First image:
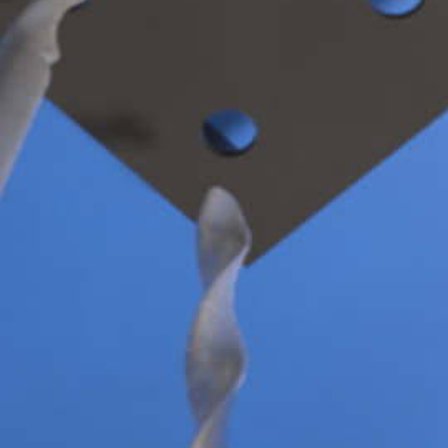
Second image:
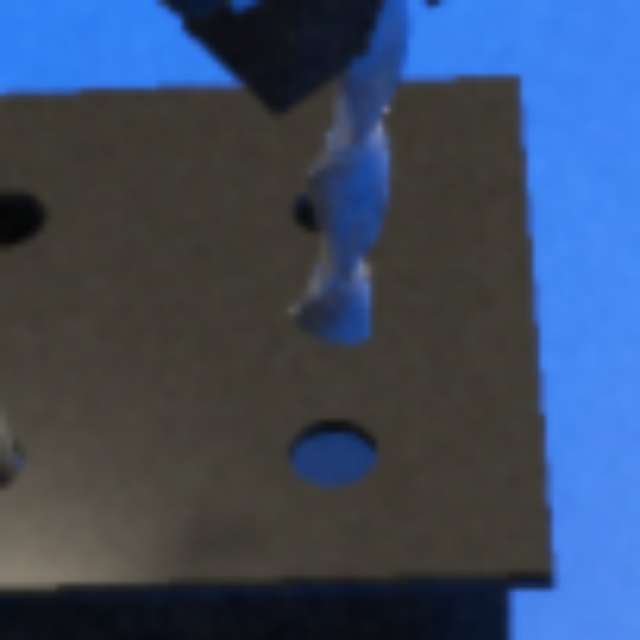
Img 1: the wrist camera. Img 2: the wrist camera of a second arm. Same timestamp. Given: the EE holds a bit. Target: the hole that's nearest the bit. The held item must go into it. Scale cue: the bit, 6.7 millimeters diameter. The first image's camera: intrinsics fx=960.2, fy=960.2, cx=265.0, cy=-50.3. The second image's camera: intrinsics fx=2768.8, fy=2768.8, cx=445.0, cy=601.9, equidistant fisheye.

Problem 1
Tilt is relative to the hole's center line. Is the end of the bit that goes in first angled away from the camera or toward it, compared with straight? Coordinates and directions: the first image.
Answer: toward
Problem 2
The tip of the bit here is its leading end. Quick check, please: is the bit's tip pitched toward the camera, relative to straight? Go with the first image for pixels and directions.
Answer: Yes
